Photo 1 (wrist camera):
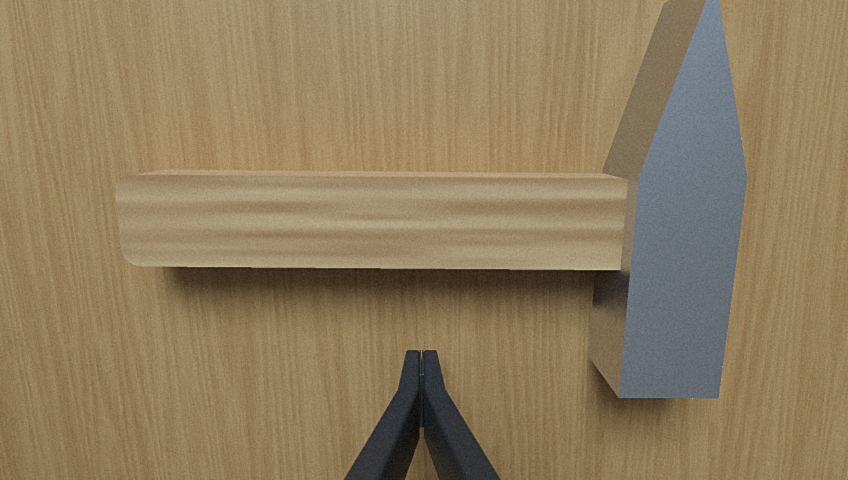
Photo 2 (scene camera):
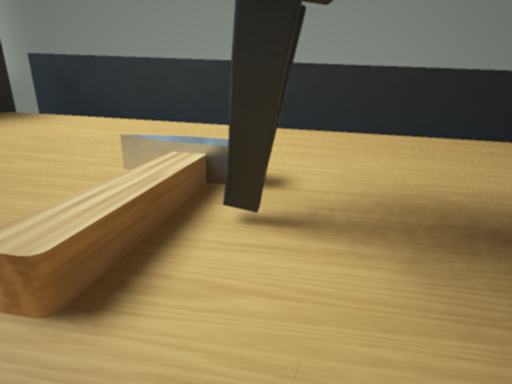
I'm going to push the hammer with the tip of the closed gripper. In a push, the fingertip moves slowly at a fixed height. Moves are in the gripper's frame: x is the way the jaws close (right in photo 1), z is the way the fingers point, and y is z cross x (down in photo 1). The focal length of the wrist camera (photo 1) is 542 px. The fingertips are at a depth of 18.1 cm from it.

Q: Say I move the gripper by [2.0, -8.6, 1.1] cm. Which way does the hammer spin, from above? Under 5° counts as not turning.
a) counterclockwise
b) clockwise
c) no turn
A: b
